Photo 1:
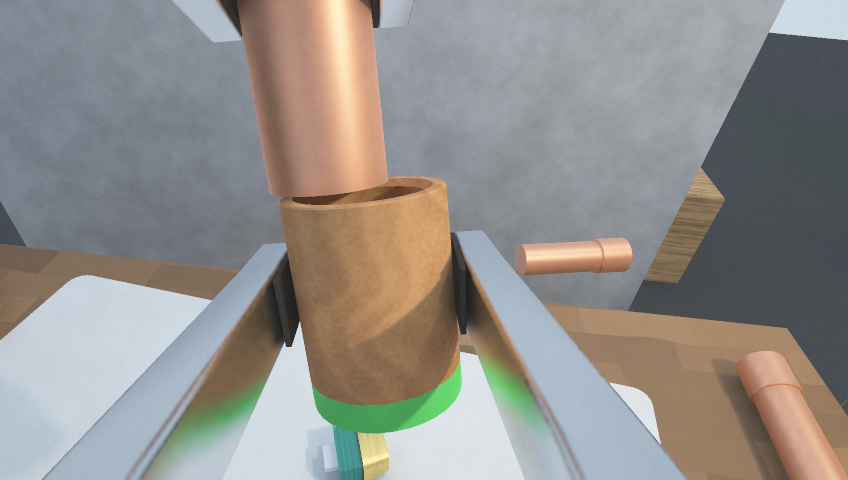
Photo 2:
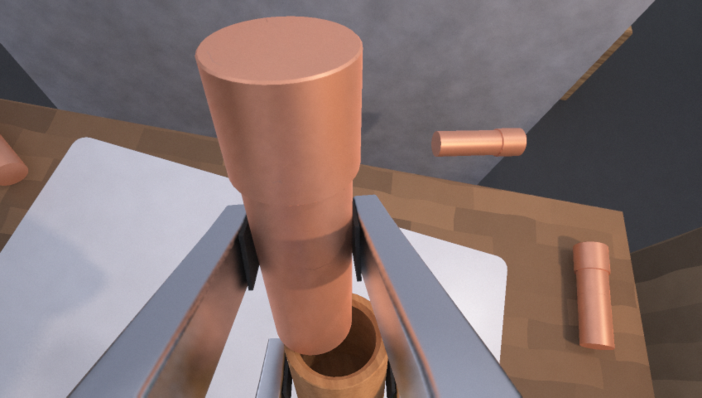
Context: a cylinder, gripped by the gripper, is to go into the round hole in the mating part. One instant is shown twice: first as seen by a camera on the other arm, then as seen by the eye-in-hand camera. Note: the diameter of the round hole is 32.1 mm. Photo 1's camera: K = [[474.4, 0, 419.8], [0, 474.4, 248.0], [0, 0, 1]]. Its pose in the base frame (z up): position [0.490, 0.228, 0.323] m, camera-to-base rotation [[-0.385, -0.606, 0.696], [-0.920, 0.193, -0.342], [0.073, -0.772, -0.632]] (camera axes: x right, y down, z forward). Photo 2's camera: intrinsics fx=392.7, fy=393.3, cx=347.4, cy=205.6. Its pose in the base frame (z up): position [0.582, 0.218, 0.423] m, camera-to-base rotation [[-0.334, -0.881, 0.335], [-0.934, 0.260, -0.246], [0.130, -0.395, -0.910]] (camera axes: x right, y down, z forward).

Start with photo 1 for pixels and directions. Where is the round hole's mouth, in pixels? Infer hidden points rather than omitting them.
[363, 189]

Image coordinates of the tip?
[329, 185]

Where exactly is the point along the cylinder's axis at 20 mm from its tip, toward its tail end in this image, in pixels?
[319, 108]

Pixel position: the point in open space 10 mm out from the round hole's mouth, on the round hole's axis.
[358, 150]

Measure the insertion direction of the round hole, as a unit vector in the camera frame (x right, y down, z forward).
[0.10, 0.95, 0.28]

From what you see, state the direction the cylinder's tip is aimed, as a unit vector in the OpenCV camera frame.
[0.08, 0.95, 0.29]

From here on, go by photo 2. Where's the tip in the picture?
[313, 318]

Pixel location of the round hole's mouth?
[336, 335]

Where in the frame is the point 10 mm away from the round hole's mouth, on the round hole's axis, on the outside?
[335, 322]

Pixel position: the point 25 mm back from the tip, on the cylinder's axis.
[309, 283]

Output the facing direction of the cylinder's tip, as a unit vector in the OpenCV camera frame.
[0.00, 0.72, 0.69]

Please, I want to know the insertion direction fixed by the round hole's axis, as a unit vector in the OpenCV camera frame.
[0.02, 0.73, 0.69]

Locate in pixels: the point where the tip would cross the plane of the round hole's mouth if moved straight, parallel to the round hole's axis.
[314, 319]

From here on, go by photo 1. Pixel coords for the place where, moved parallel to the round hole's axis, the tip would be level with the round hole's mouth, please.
[330, 189]

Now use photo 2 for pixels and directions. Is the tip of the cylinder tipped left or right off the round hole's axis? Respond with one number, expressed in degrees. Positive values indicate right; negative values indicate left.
-0.9

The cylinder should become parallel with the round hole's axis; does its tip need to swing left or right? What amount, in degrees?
0.9° right

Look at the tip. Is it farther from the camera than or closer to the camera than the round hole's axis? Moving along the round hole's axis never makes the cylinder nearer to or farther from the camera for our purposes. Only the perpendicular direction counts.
Farther

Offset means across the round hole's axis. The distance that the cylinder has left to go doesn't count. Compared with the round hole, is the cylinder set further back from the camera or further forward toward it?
Further back

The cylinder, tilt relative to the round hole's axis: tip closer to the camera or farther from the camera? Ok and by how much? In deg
0.6° farther

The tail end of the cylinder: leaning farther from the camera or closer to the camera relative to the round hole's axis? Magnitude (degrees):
0.6° closer

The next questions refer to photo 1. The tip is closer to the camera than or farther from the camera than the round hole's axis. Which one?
Farther
